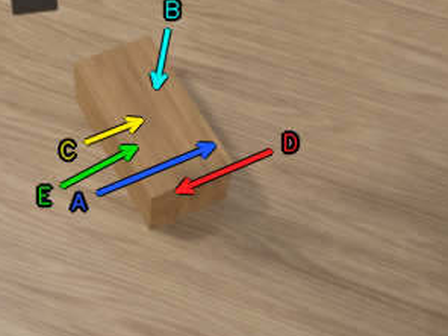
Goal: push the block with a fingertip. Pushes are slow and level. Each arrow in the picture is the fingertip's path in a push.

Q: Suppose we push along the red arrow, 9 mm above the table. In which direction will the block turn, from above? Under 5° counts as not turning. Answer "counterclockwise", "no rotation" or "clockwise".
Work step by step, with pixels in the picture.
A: The push goes from (270, 151) to (178, 190).
In the picture, it goes mostly left.
The center of mass is at (149, 129). Projected to the push's height, it's at (148, 140).
The push's line passes below the center of mass.
Pushing left, below the center of mass, turns it clockwise.
Answer: clockwise
